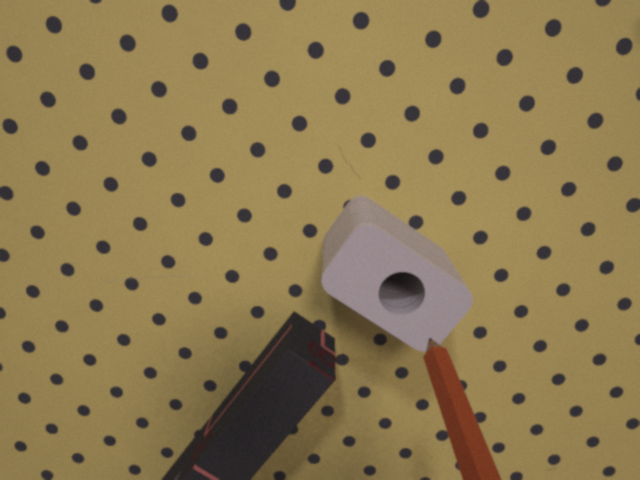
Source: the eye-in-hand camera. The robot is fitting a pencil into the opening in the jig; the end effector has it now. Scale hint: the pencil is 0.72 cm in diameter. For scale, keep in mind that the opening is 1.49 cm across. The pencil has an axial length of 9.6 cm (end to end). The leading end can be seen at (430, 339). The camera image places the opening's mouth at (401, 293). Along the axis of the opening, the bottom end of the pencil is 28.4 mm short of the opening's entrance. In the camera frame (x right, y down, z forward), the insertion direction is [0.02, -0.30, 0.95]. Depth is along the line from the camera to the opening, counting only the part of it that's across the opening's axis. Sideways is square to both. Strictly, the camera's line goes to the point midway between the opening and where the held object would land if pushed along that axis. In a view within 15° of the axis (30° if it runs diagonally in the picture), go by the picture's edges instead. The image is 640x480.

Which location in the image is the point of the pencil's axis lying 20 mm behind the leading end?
(445, 380)
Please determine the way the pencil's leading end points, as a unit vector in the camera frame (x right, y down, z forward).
[0.02, -0.30, 0.95]
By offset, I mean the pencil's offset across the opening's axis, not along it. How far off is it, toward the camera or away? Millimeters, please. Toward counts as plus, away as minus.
-2.5 mm
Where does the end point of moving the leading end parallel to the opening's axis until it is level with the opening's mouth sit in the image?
(414, 296)
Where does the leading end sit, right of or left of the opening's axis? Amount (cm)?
Right, 0.35 cm
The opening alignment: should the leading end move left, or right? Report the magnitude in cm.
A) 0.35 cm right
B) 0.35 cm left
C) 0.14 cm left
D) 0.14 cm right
B
